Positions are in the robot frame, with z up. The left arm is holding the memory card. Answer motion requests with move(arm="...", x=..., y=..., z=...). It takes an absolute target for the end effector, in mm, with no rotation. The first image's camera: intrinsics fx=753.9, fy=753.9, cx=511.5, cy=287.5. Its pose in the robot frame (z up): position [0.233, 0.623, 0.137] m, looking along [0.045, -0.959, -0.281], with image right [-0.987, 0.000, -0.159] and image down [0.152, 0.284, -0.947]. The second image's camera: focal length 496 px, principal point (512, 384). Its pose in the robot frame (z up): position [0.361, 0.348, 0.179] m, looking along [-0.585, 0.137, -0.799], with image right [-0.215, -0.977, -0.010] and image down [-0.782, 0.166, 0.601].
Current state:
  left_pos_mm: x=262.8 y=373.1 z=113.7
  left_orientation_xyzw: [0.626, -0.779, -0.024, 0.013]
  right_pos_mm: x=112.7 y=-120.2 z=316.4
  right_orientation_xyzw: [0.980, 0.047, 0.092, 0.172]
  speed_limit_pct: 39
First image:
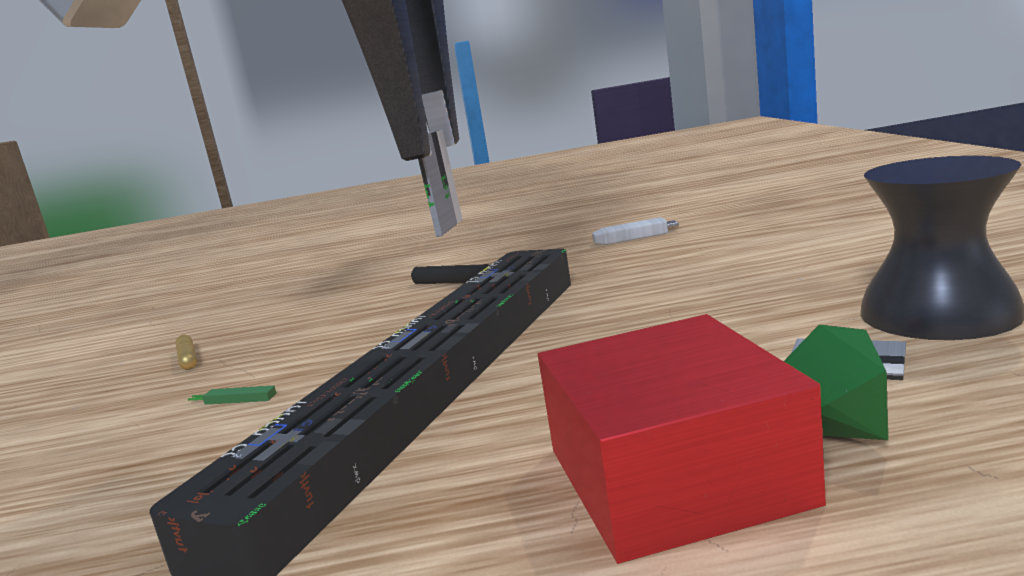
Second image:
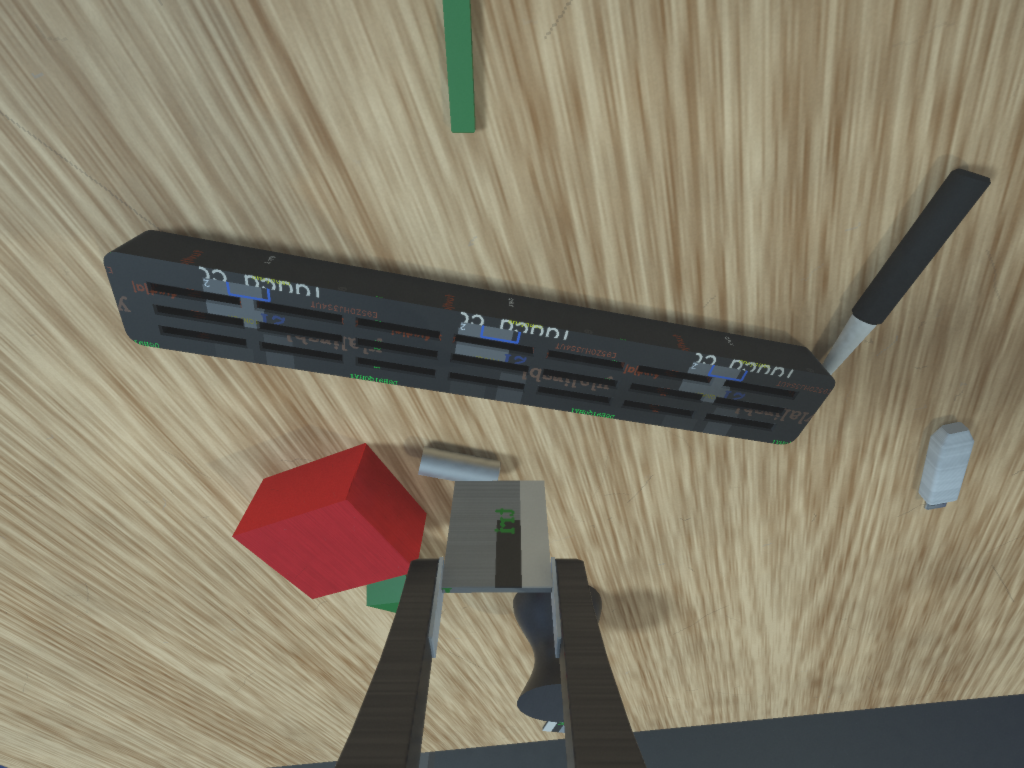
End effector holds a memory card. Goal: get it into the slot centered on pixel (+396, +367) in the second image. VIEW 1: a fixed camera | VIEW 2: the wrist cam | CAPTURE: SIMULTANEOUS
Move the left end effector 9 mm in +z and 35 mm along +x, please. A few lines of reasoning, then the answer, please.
Now at x=262.8 y=373.1 z=113.7
Move by x=35.0 y=0.0 z=9.0
x: 262.8 + 35.0 = 297.8
y: 373.1 + 0.0 = 373.1
z: 113.7 + 9.0 = 122.7
So: move(arm="left", x=297.8, y=373.1, z=122.7)
